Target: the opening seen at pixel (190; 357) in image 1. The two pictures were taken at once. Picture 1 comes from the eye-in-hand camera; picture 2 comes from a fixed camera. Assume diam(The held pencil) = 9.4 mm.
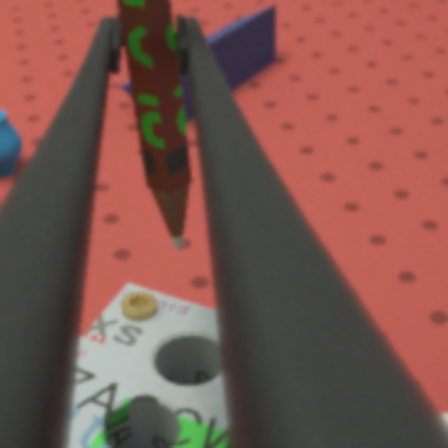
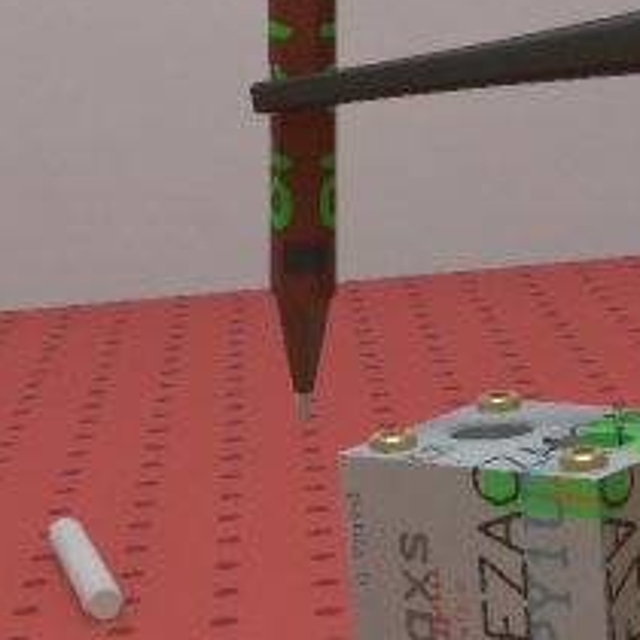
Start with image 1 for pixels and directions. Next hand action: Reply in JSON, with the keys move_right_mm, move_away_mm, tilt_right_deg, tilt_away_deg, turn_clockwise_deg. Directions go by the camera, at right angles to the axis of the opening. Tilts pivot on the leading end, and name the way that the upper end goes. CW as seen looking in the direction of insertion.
{"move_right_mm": 1.2, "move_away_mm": -26.5, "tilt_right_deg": 4, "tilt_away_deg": 6, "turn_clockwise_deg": 0}
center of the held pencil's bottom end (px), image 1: [179, 250]
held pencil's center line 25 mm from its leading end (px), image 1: [164, 149]
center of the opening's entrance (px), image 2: [491, 429]
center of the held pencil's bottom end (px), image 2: [303, 423]
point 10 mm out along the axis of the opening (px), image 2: [486, 359]
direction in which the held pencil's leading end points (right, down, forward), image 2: [-0.01, 0.97, 0.24]
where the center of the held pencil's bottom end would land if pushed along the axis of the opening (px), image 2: [305, 439]
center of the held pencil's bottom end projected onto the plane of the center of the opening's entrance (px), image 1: [179, 259]
